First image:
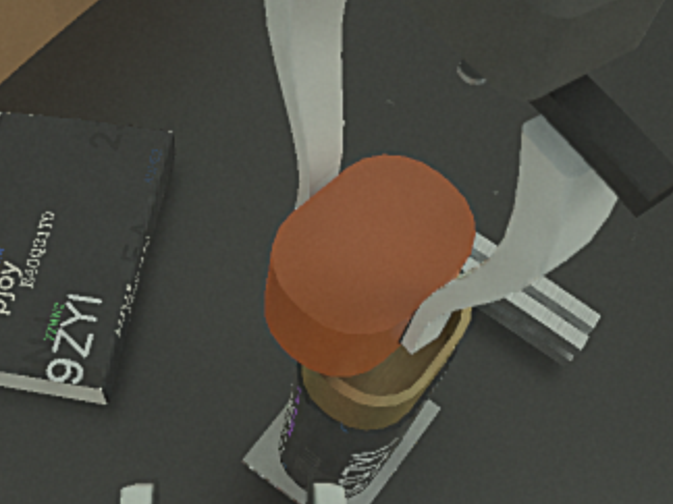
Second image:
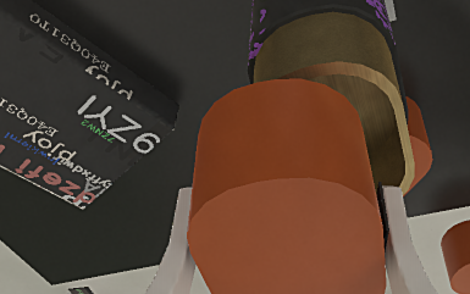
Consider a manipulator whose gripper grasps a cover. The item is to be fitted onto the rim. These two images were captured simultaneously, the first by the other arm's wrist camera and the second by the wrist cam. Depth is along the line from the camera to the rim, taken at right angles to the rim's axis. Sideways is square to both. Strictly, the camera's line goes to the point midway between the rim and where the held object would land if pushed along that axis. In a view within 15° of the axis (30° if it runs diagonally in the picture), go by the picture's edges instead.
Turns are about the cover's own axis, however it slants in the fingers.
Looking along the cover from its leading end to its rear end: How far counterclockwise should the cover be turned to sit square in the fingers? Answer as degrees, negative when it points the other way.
9
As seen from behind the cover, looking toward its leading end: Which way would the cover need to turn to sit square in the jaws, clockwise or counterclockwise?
clockwise
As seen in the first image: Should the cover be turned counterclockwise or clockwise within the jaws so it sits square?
clockwise
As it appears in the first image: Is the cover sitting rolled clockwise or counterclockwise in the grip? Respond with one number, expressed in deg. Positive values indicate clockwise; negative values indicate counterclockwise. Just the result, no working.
-9
